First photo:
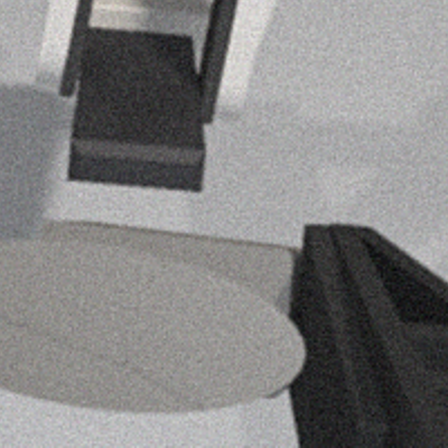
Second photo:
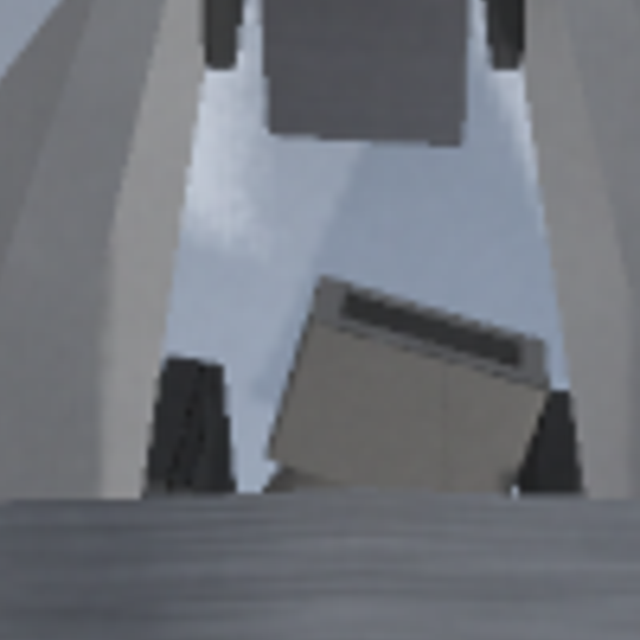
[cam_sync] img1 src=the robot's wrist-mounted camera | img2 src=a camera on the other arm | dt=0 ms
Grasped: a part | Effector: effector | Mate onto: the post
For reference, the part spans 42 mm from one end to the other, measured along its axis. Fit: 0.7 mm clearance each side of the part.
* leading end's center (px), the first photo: (188, 298)
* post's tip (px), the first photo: (136, 170)
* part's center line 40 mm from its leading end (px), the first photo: (93, 322)
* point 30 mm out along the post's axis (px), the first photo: (135, 290)
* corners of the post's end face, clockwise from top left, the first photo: (79, 154), (195, 164), (192, 186), (77, 176)
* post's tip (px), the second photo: (368, 131)
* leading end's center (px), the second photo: (431, 329)
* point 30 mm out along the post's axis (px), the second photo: (372, 359)
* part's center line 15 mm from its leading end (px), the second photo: (388, 456)
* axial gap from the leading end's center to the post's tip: 27.1 mm
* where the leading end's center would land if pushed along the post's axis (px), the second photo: (435, 121)
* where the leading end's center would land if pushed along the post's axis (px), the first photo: (180, 189)

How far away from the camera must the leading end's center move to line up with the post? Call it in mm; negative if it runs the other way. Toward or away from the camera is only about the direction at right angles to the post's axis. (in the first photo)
-2.7

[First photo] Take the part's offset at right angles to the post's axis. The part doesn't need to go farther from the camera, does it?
No, it doesn't.

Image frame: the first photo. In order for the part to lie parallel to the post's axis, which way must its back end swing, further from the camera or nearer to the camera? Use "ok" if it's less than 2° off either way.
further

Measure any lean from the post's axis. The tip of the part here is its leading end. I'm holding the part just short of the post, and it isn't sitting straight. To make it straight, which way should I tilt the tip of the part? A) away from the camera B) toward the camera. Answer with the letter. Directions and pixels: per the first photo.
B

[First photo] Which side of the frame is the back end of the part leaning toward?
Left
